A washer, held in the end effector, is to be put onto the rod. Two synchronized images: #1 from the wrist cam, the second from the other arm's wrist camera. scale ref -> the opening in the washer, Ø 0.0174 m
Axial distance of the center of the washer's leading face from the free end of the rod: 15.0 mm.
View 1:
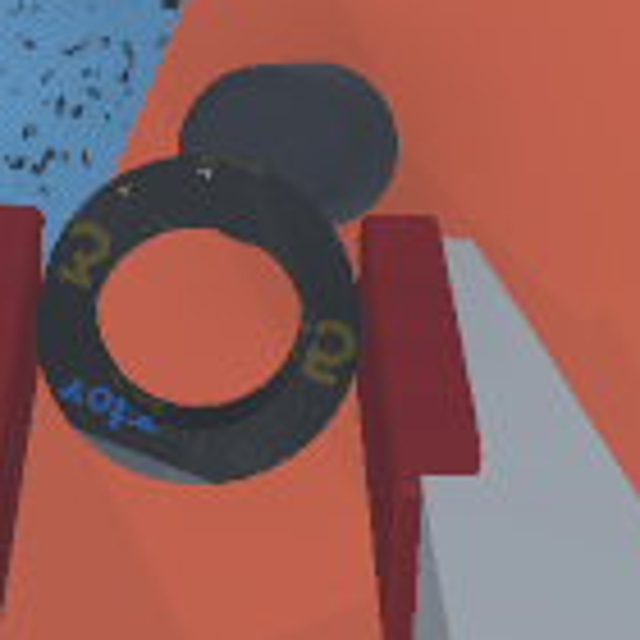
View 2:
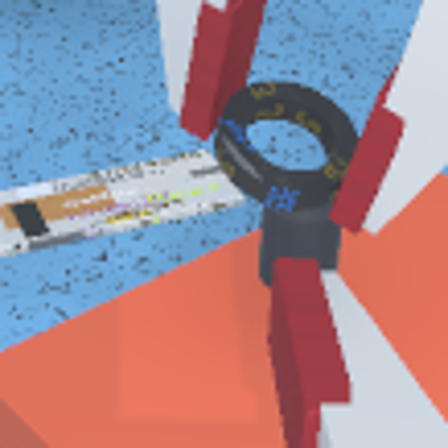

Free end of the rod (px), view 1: x=256, y=157
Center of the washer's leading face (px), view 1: x=198, y=308
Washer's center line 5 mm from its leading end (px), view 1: x=198, y=326
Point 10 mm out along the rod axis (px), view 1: x=223, y=164
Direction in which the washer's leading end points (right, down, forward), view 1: [0.01, -0.15, 0.99]
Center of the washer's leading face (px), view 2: x=282, y=154
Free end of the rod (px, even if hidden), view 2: x=304, y=190
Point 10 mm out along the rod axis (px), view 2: x=307, y=148
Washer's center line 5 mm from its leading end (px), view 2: x=289, y=137
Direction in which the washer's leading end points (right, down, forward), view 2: [-0.16, 0.66, 0.73]
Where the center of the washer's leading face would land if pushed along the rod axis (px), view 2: x=278, y=219
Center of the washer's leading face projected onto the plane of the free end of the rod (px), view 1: x=250, y=287

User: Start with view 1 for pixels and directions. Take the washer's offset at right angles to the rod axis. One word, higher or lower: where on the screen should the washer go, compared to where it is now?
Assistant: higher

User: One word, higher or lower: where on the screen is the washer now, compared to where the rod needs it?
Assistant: lower

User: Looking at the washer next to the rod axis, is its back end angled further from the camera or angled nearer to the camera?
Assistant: Nearer

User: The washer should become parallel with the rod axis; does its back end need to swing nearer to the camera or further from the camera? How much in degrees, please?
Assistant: 14 deg further

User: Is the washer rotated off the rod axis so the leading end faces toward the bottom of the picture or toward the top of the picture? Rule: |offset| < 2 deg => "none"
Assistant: Up

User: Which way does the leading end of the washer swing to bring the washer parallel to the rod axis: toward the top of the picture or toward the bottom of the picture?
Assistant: Down

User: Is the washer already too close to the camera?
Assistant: No

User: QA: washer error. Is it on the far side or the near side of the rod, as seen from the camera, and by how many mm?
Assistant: Far side, 4.3 mm

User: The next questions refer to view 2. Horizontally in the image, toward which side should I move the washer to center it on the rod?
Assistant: The right.

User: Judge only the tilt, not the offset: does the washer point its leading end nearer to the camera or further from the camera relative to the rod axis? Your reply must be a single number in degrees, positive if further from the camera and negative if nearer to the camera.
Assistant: +16

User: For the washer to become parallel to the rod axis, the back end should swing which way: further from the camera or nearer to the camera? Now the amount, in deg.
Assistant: 16 deg further
